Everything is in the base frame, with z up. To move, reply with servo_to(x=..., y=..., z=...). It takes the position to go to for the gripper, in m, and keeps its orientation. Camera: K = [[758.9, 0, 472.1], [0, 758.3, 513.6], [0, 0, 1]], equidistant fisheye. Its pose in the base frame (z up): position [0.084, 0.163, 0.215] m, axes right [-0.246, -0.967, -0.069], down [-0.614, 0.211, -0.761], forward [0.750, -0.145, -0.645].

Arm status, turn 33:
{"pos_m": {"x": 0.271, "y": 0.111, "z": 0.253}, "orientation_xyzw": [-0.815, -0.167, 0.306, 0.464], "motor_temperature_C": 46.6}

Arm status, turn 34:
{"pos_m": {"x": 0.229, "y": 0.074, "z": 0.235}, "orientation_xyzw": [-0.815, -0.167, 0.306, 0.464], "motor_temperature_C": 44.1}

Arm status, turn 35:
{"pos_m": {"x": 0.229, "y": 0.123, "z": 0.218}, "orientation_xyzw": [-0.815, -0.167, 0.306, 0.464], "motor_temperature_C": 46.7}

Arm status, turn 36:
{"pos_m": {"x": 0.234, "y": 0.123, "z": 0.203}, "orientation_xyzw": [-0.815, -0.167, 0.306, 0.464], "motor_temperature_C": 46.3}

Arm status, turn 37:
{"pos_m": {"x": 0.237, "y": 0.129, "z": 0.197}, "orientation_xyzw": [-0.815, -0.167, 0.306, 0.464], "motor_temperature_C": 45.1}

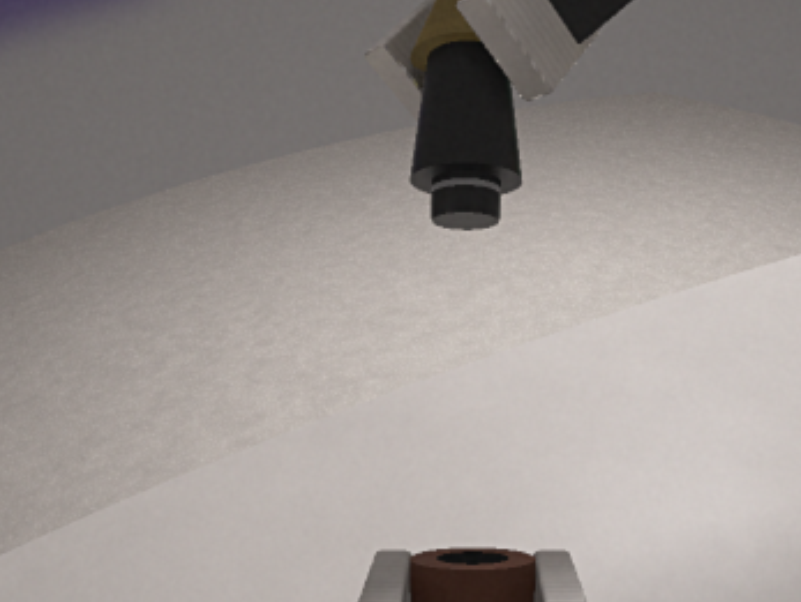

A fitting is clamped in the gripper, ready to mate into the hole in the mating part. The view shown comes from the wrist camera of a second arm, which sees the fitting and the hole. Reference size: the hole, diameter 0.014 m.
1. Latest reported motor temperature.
45.1 C

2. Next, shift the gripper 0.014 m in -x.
servo_to(x=0.223, y=0.129, z=0.197)

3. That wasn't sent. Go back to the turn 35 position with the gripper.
servo_to(x=0.229, y=0.123, z=0.218)
